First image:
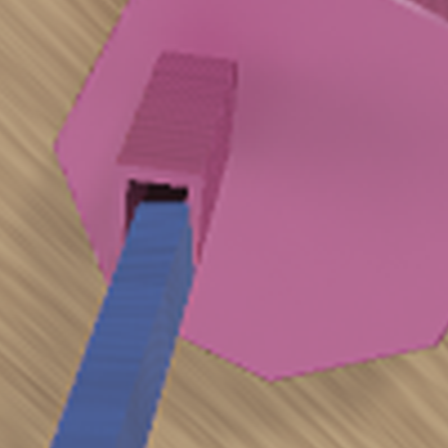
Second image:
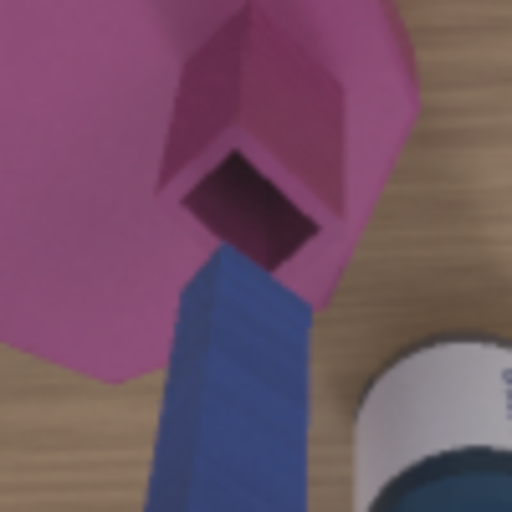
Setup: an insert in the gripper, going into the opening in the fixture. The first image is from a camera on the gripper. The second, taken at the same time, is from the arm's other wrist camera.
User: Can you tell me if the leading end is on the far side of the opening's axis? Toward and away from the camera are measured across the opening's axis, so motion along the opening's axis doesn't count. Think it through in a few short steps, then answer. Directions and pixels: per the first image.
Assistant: The first image: leading end at [167, 240], opening at [154, 223]
The second image: leading end at [246, 296], opening at [250, 215]
Let g be the gap along the axis, d the offset away from the first image's camera, and s the offset to the right in the first image
s ≈ 2.0 mm
In the first image it looks 1.4 mm out along the axis: 0.47 g + 0.88 d - 0.01 s = 1.4
In the second image it looks 7.0 mm out along the axis: 0.39 g - 0.72 d + 0.57 s = 7.0
Solving: g = 9.1 mm, d = -3.2 mm
So: No
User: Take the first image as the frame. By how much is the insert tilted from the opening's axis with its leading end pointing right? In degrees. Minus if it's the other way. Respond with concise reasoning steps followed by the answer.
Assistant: Leading end at [167, 240]
30 mm back along its center line: [124, 371]
If it were straight, that would be at [125, 370]
The difference has a component of 0.4 px left
At about 9.71 px/mm, that's 0.4 / 9.71 = 0.0 mm
Its back end leans asin(0.0 / 30) = 0° that way
So: 0
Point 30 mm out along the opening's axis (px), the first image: [113, 346]
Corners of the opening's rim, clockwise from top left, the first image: [127, 178], [187, 186], [181, 266], [122, 258]
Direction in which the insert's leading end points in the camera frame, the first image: [0.04, -0.49, 0.87]
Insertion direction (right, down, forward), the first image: [0.04, -0.48, 0.87]
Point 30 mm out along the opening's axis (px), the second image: [234, 370]
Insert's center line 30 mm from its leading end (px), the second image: [229, 473]
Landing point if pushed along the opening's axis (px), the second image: [250, 253]
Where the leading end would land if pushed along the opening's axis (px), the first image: [177, 206]
